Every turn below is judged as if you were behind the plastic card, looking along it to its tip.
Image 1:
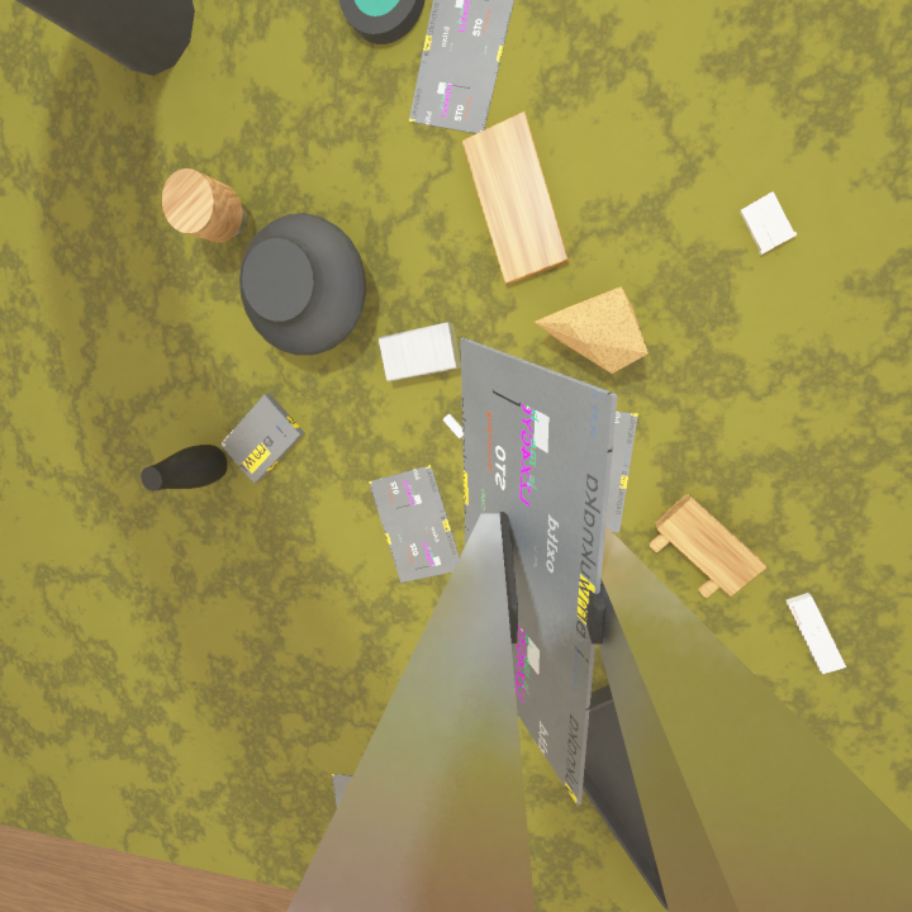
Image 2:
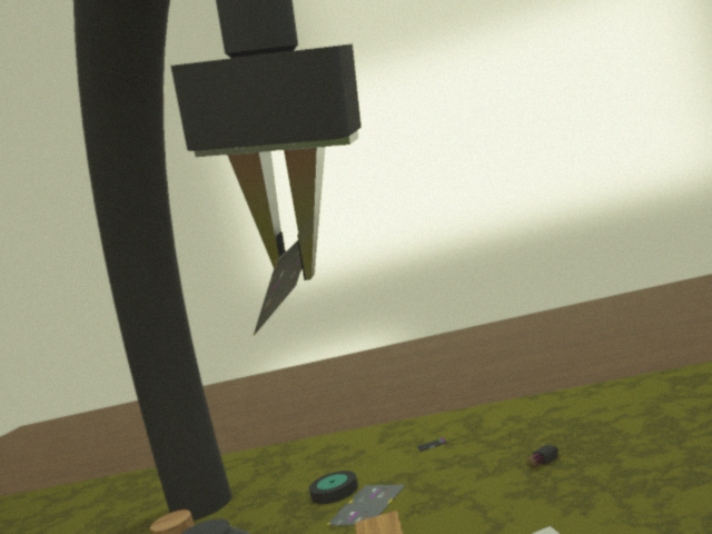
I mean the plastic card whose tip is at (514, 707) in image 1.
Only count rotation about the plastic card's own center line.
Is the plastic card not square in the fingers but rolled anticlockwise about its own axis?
Yes

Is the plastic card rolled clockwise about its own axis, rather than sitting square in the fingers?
No
